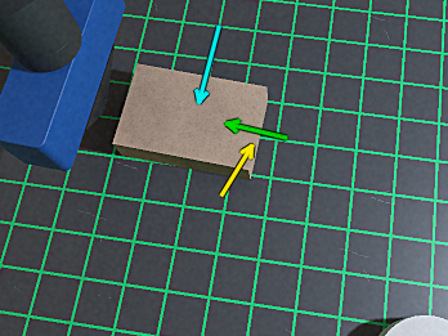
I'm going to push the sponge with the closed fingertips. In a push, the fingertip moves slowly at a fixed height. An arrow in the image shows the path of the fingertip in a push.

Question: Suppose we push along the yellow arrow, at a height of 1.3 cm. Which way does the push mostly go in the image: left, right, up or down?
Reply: up

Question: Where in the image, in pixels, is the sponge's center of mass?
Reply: [193, 121]

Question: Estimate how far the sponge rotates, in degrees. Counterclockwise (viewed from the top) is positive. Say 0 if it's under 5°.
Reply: 29
